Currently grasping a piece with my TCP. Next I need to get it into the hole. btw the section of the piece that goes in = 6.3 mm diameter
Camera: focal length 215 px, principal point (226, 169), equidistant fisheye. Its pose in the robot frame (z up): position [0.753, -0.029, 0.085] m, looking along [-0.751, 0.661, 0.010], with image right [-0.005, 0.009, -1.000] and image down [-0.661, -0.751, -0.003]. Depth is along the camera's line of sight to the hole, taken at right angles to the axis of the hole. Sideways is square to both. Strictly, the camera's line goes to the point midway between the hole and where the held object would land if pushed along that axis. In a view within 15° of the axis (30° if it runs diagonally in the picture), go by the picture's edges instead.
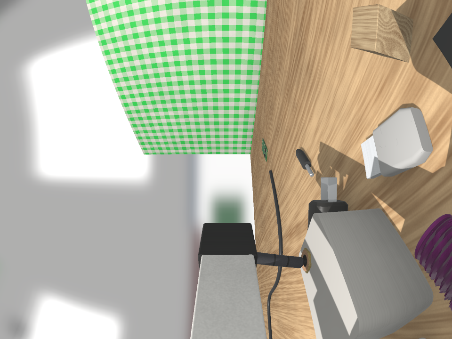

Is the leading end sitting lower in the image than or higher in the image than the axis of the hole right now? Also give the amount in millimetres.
lower, 1 mm
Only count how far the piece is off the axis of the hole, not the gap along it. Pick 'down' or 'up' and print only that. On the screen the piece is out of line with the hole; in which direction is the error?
down
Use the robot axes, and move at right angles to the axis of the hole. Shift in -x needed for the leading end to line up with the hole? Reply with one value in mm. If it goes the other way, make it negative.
1
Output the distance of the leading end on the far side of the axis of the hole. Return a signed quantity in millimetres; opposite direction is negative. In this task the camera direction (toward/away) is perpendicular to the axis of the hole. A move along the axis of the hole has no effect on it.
-1
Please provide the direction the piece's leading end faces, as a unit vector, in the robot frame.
[-0.15, -0.12, -0.98]
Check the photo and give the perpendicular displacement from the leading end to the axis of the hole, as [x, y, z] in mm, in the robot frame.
[-0.7, 1.2, 0.0]
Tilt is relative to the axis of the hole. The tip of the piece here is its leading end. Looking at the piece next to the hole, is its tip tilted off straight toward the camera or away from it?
Its tip is tilted off away from the camera.
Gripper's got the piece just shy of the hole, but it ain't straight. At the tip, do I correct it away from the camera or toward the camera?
Toward
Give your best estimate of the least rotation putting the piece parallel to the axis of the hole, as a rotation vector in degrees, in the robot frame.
[7, -9, 0]
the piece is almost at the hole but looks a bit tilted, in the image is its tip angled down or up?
its tip is angled down.
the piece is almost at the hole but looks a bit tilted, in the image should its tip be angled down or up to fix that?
its tip should be angled up.
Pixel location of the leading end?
(302, 262)
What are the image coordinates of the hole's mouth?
(304, 260)
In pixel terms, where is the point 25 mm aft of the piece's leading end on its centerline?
(258, 258)
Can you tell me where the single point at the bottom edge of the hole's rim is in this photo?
(305, 266)
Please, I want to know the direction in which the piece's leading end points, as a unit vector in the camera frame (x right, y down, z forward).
[0.98, 0.19, 0.02]
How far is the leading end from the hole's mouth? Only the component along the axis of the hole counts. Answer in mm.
2 mm
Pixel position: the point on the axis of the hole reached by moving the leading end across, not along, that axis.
(301, 261)
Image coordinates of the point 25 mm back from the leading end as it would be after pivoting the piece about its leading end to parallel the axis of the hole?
(257, 265)
